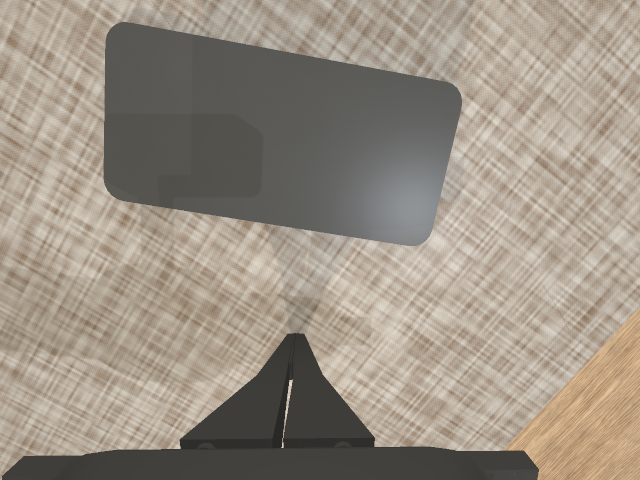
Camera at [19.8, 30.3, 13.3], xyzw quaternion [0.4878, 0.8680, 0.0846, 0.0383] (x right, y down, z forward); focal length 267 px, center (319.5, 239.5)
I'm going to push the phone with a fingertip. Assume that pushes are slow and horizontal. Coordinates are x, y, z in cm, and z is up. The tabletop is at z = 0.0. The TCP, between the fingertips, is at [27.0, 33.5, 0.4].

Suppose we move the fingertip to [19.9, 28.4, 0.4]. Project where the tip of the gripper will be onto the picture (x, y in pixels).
[279, 170]

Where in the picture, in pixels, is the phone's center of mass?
[281, 145]

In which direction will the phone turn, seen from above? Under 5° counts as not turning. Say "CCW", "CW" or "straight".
straight
